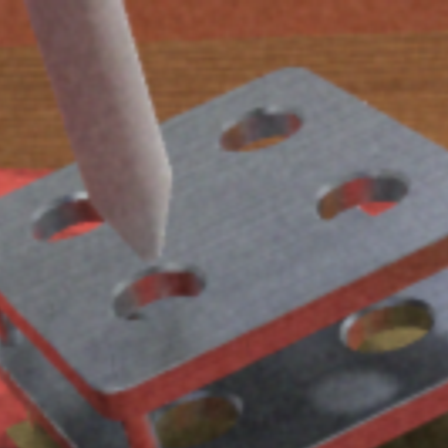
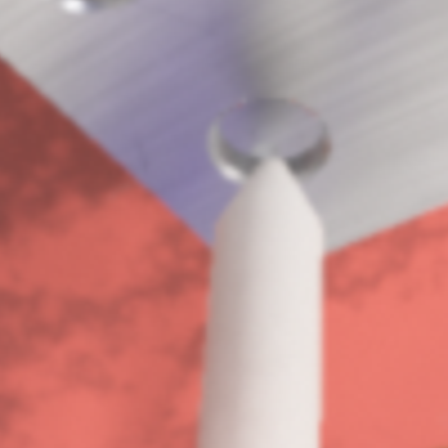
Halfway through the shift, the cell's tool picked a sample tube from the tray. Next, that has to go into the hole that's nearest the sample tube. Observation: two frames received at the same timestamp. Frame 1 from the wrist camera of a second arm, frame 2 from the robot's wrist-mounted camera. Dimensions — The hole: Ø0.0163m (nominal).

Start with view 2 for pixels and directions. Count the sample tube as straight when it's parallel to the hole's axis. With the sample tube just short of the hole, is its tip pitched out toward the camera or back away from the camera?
Out toward the camera
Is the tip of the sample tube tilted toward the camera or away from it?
toward
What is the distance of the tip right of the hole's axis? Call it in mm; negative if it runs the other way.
0.6
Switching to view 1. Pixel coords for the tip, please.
[151, 255]
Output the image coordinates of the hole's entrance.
[156, 291]
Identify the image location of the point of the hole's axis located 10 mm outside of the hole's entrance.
[140, 238]
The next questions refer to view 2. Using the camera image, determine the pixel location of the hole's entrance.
[269, 144]
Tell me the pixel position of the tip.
[272, 167]
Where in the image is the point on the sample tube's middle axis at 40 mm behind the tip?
[260, 395]
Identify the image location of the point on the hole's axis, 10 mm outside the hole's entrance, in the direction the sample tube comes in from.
[266, 190]
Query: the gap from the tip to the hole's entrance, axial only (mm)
6.1 mm
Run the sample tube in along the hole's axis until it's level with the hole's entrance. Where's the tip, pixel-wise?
[273, 139]
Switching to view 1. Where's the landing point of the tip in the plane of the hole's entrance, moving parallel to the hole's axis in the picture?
[160, 287]
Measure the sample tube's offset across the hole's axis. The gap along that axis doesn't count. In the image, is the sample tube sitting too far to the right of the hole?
Yes
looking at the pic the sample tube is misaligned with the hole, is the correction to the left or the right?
to the left
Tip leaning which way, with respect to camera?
Away from the camera.
